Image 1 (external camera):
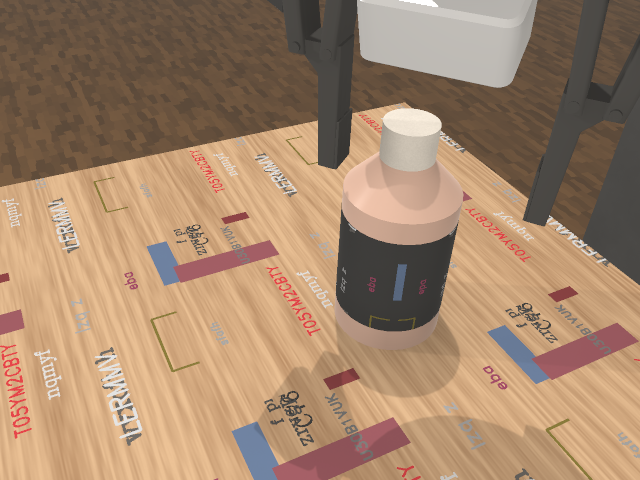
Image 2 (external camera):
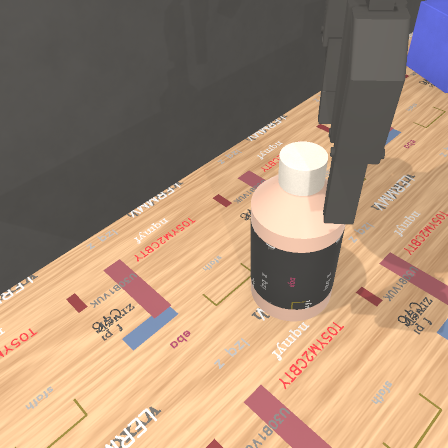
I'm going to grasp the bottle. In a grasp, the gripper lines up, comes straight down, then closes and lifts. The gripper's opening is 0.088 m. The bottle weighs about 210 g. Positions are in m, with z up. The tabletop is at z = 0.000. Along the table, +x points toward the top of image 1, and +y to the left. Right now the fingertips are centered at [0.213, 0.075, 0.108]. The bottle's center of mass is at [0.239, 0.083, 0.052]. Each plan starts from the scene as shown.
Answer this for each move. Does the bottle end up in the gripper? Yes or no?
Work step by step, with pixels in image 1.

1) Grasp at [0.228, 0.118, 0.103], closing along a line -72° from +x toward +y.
Open fingertips: [248, 187] and [419, 161]
Their height above the table: 0.103 m
Way in: a finger hits the bottle at [419, 111].
Answer: No

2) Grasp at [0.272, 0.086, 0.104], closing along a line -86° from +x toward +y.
Open fingertips: [312, 130] and [473, 130]
Their height above the table: 0.104 m
Way in: clear.
Between the pads: nothing. They close 0.009 m to the side of it.
Answer: No

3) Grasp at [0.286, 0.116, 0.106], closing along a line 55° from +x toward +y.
Open fingertips: [276, 91] and [409, 138]
Their height above the table: 0.106 m
Way in: a finger hits the bottle at [409, 108].
Answer: No
